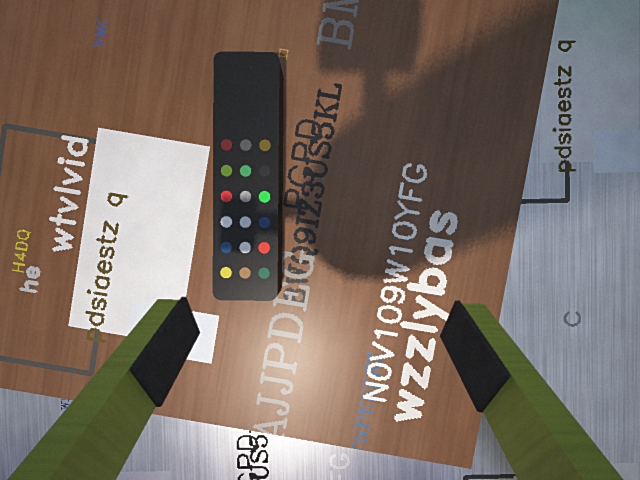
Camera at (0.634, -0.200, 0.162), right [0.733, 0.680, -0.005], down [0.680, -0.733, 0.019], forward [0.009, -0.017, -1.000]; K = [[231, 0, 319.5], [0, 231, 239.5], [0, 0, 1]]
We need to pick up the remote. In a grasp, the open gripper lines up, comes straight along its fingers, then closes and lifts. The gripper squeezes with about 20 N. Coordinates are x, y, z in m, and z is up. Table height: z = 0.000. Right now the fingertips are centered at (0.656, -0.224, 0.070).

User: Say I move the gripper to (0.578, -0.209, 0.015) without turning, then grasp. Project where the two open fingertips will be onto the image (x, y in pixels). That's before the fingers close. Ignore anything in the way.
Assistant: (167, 185) and (326, 187)

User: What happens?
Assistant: It's held firmly, and lifts cleanly.

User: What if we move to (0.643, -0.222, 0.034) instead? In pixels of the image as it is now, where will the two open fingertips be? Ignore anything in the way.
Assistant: (214, 274) and (397, 277)

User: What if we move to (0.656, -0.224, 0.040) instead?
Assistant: (225, 295) and (415, 298)
